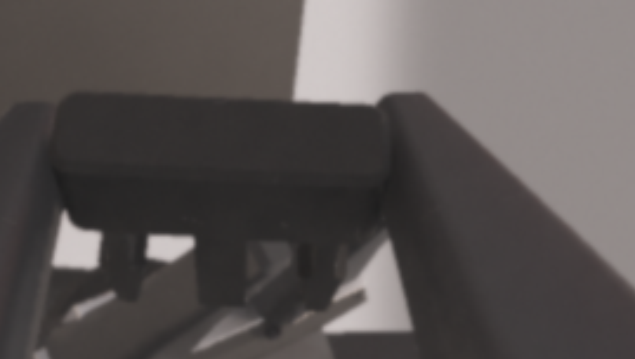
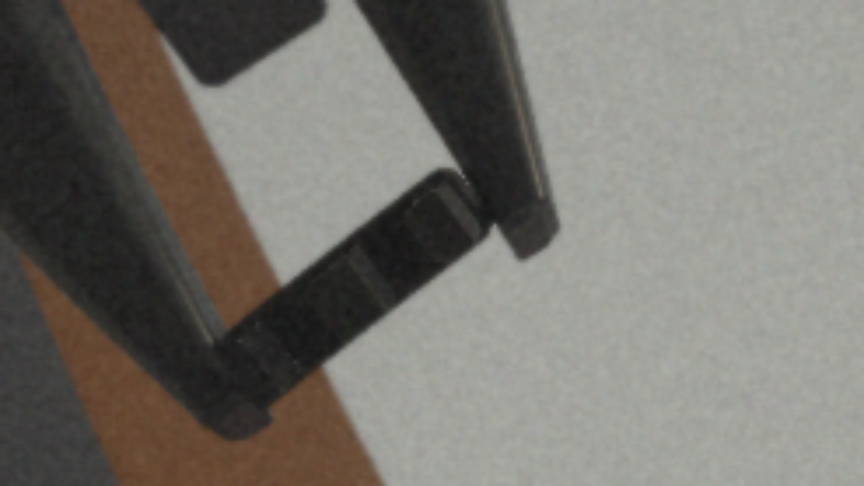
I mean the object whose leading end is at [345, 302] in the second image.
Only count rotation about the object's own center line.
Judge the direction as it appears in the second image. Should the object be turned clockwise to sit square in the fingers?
Yes

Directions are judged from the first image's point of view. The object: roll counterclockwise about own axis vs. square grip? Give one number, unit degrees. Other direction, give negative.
-4.9

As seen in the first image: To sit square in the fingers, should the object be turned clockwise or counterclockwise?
Counterclockwise

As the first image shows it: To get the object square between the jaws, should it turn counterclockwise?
Yes
